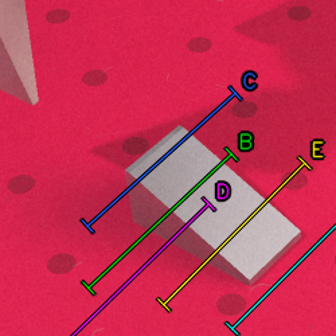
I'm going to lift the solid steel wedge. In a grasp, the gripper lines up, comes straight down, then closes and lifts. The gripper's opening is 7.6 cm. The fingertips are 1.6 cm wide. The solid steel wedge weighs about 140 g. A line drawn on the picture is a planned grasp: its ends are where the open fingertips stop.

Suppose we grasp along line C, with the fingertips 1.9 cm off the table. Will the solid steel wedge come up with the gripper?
Yes.
